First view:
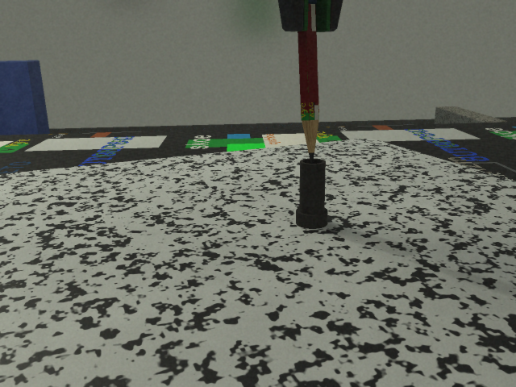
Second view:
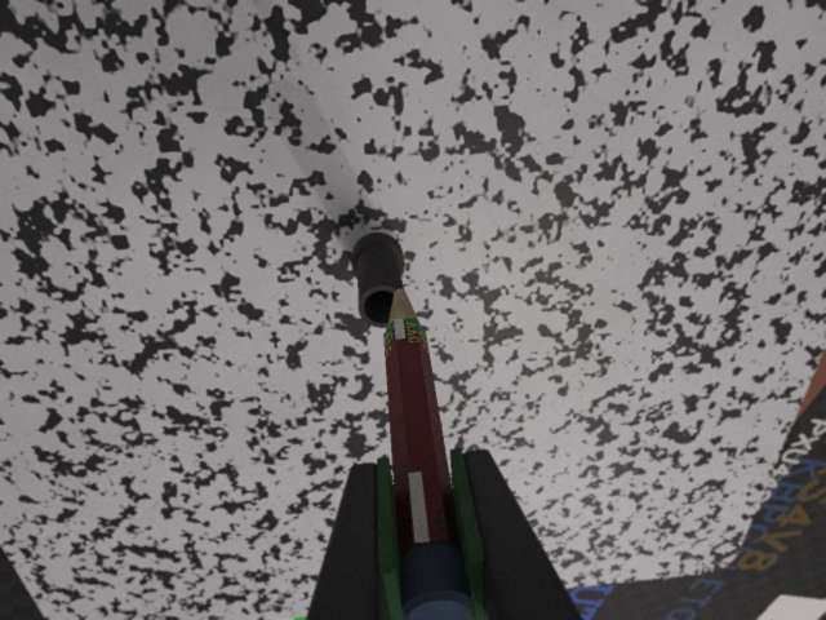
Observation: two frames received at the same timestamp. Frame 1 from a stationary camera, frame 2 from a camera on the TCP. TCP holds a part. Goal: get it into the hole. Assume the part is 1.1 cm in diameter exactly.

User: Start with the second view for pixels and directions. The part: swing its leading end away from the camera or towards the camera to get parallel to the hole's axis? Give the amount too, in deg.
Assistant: 7.5° away

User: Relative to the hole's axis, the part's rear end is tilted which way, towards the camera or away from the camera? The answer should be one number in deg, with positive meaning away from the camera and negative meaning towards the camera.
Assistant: 7.5

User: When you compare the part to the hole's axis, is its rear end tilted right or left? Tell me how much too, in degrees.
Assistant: 1.2° left

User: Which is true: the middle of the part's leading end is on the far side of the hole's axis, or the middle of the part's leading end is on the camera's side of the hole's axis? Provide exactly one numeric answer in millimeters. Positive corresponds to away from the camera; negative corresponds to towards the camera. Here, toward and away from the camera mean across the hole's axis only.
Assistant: -8.6

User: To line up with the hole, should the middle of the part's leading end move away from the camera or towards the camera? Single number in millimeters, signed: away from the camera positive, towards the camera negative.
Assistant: 8.6

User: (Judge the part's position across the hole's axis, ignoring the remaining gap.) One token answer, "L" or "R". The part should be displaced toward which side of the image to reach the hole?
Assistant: L

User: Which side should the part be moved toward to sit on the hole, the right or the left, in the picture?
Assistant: left
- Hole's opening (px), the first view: (312, 161)
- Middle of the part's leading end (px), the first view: (311, 163)
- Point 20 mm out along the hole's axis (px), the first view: (313, 126)
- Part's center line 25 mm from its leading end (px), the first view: (310, 117)
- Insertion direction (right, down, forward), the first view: [0.02, 0.95, 0.30]
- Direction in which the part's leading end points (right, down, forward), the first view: [0.05, 0.98, 0.17]
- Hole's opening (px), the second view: (382, 307)
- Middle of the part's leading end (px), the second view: (398, 281)
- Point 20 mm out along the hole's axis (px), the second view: (385, 343)
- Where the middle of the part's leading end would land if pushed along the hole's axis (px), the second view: (398, 279)
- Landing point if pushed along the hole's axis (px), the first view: (311, 165)
